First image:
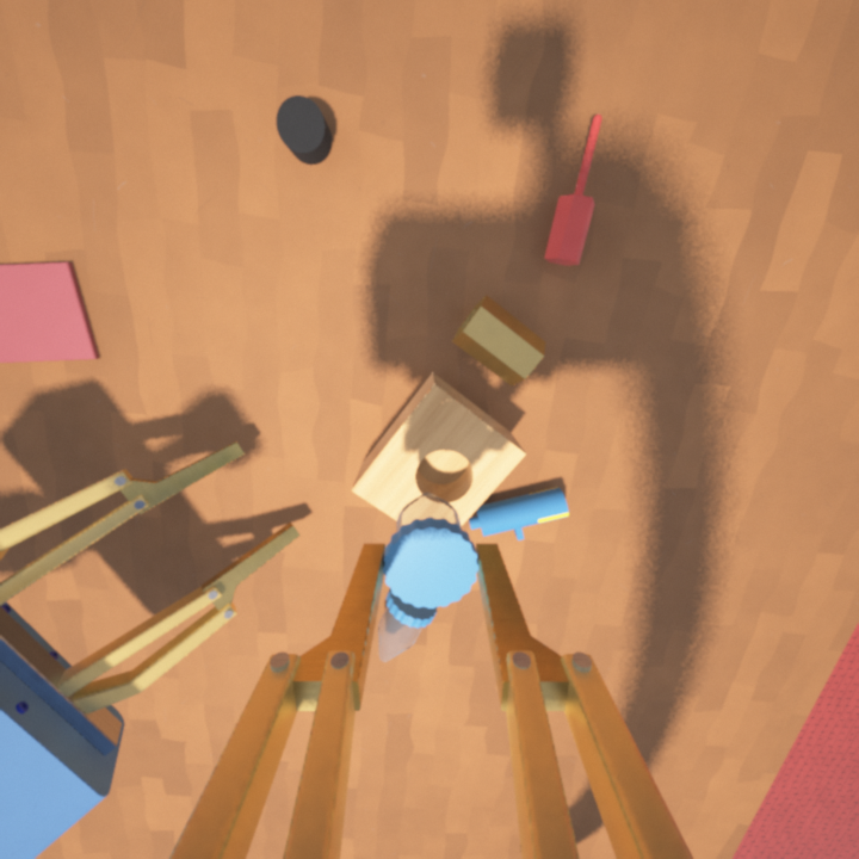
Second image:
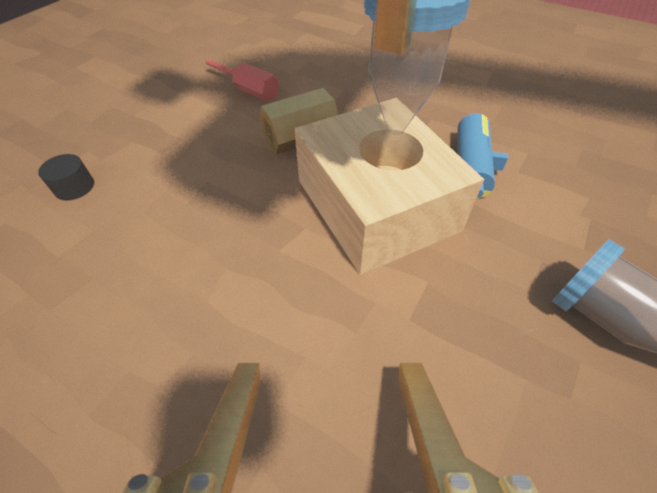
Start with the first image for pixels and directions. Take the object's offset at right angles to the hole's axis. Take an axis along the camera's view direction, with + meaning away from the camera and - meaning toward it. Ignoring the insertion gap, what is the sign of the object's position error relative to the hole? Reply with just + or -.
+
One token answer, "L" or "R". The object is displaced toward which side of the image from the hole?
L
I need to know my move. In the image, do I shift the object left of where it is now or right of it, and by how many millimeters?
Right of it, 10 mm
